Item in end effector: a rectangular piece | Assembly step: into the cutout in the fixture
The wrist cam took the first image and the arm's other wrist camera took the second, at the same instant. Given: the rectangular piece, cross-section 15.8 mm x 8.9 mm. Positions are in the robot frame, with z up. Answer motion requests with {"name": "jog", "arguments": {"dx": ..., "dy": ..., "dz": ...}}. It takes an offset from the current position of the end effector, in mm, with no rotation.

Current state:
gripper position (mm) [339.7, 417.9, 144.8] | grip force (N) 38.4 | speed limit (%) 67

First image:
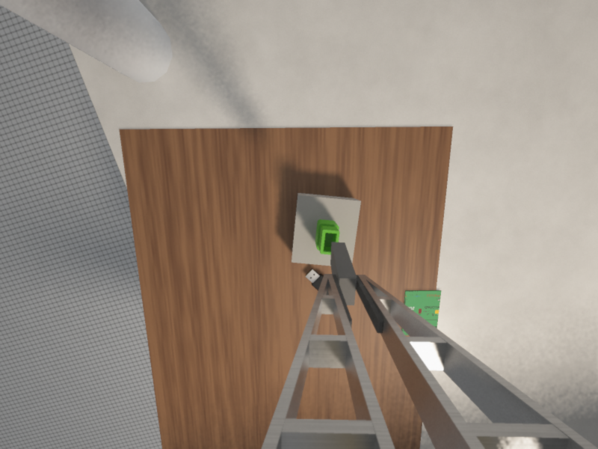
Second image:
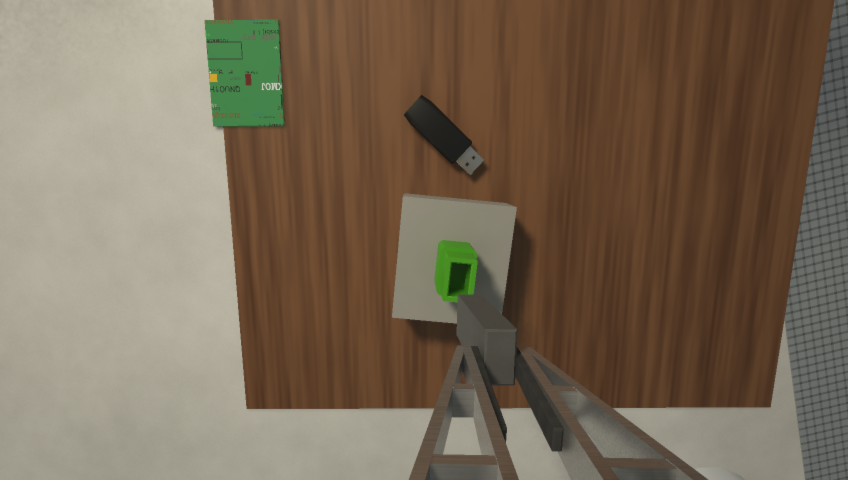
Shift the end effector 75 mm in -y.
{"name": "jog", "arguments": {"dx": 0.0, "dy": -75.0, "dz": 0.0}}
